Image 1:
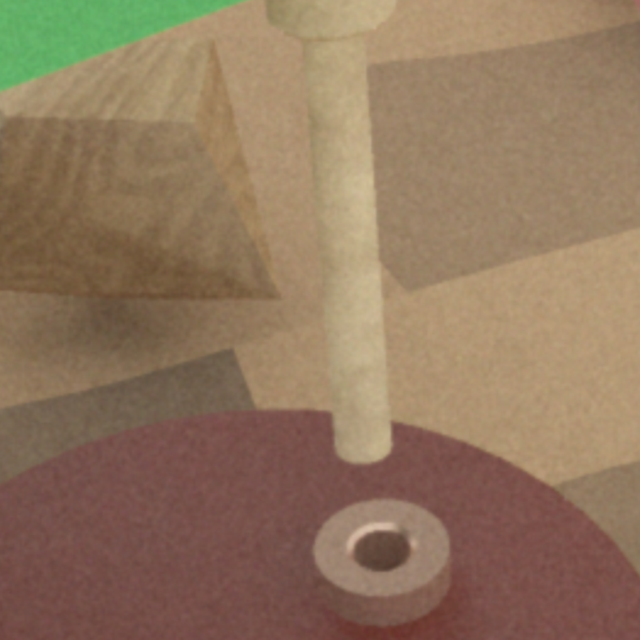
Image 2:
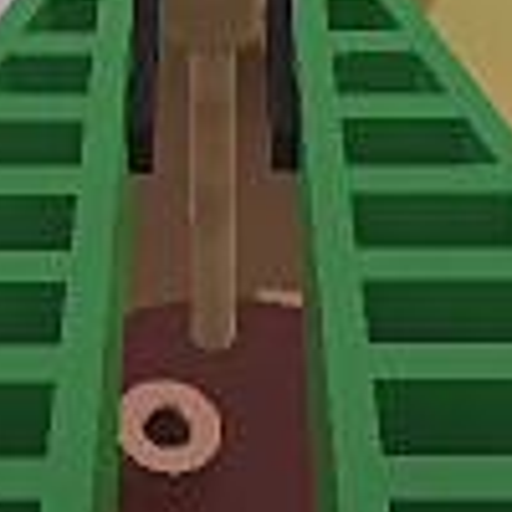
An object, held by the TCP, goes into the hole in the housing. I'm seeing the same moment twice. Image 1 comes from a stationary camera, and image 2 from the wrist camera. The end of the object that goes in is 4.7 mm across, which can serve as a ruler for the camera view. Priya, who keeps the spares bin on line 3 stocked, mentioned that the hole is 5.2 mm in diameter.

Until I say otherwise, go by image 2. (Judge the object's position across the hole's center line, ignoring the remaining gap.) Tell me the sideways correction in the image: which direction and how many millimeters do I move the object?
Left, 3 mm
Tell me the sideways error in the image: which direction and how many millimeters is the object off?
Right, 3 mm
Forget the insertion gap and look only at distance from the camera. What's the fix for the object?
Move it away from the camera.
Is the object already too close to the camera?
Yes
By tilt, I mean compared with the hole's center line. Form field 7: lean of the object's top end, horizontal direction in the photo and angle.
Left, 8.5°
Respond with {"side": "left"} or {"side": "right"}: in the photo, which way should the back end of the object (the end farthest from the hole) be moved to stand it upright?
{"side": "right"}
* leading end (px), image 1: [363, 447]
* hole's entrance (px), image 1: [381, 547]
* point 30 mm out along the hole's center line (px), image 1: [365, 289]
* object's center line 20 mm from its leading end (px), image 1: [348, 243]
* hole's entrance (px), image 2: [167, 425]
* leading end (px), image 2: [213, 333]
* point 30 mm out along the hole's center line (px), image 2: [206, 215]
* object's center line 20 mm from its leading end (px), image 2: [213, 186]
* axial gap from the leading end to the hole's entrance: 15 mm
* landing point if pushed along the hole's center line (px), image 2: [194, 437]
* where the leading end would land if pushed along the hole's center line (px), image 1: [371, 572]
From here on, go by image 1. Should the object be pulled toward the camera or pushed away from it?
pushed
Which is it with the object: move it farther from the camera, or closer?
Move it farther from the camera, 3 mm.
